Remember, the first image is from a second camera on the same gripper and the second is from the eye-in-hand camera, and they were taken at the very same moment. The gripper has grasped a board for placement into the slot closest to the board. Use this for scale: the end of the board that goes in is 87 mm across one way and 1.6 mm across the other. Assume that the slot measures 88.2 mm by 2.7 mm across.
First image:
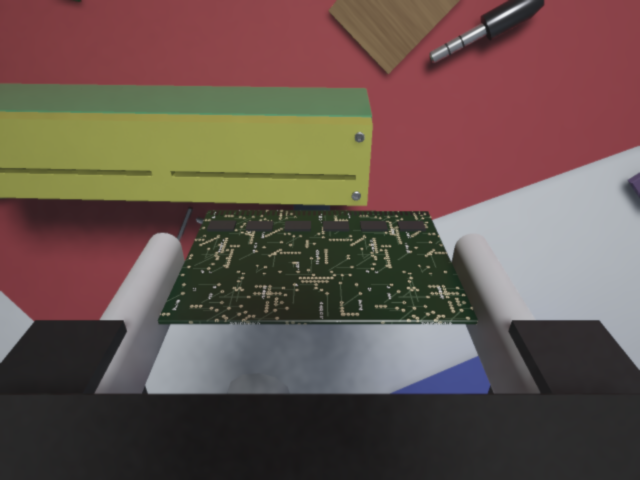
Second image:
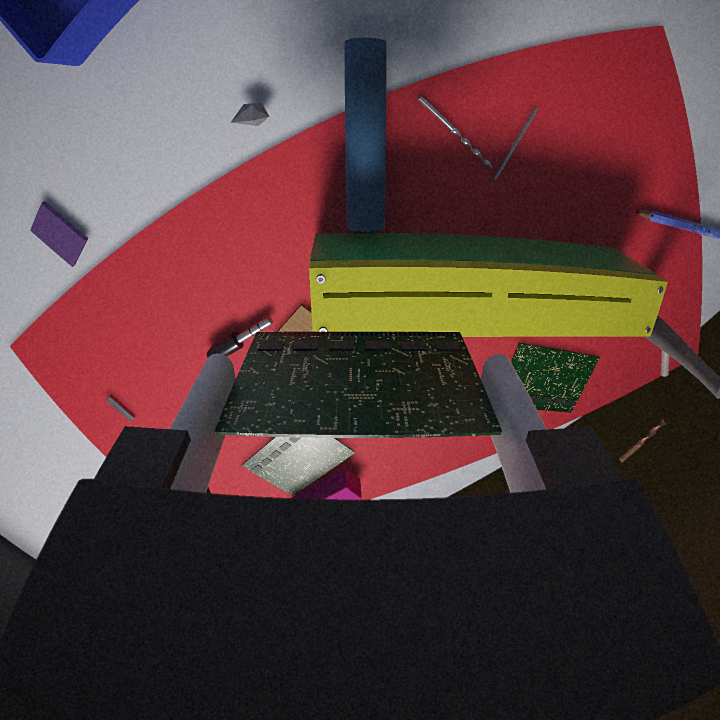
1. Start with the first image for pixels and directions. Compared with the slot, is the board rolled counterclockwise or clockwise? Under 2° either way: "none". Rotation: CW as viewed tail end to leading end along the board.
none
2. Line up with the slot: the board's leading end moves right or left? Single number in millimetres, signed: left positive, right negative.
27.0
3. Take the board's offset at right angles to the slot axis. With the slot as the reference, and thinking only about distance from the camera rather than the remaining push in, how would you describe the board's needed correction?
Further from the camera
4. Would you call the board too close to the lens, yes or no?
Yes
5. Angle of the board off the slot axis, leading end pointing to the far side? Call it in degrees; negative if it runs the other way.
1
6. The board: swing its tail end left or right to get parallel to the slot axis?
Left
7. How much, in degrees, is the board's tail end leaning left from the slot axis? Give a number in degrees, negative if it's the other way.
-3
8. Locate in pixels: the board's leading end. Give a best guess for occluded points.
[318, 212]
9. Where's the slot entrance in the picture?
[262, 176]
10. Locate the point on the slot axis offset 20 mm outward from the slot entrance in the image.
[255, 194]
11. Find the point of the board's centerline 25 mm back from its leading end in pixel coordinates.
[318, 246]
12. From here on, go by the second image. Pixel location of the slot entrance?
[410, 294]
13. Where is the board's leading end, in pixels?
[358, 332]
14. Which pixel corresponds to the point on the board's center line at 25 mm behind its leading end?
[358, 365]
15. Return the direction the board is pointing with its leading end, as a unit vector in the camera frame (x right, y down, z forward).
[0.00, -0.54, 0.84]
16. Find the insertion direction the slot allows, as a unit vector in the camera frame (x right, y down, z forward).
[-0.05, -0.54, 0.84]
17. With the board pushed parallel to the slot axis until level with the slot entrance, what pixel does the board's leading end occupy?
[354, 297]
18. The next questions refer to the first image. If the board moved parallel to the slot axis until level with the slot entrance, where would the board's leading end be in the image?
[321, 174]
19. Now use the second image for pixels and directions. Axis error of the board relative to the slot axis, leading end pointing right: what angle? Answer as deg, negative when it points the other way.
3
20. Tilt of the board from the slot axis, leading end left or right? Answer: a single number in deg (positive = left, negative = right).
-3
